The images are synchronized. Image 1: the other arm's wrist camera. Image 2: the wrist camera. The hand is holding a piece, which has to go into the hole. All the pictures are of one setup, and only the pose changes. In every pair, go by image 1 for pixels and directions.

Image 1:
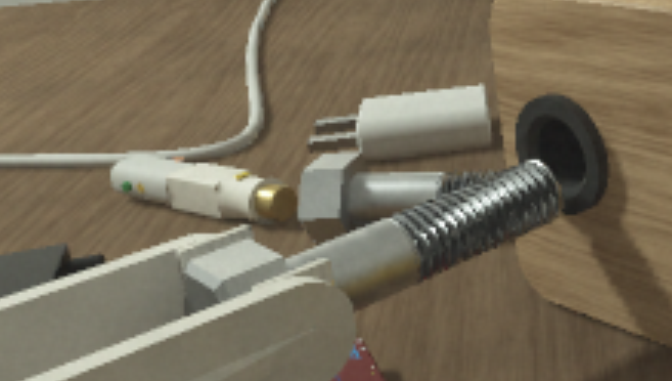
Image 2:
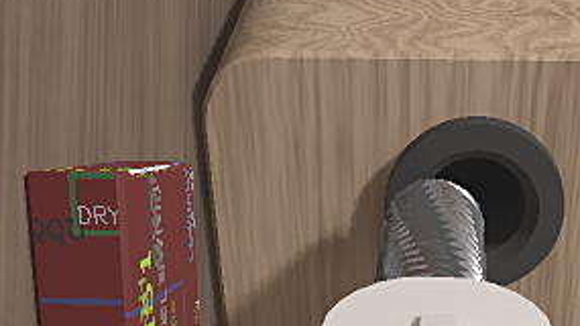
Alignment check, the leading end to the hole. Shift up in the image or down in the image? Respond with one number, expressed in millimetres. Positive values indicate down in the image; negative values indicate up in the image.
-6.1

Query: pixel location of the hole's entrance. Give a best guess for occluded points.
[555, 156]

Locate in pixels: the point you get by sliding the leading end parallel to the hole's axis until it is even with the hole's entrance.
[558, 183]

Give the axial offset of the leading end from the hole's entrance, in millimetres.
4.8 mm

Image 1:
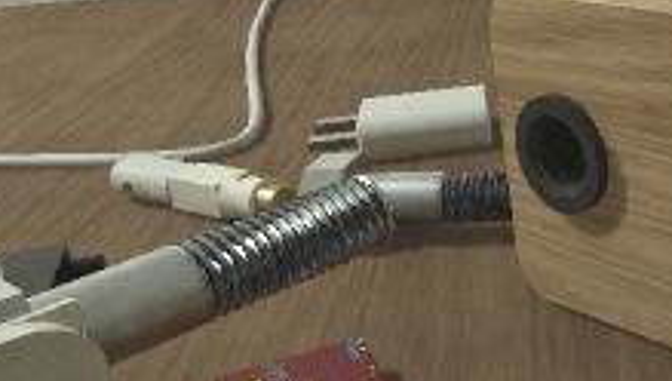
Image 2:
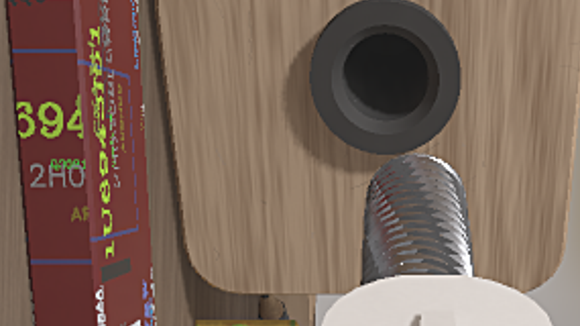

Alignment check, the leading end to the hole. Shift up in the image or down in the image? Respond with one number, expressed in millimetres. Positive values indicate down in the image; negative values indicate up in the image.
3.7

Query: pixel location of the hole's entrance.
[555, 156]

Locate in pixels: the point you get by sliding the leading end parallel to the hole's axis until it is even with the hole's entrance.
[559, 138]

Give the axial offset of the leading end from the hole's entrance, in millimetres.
51.7 mm
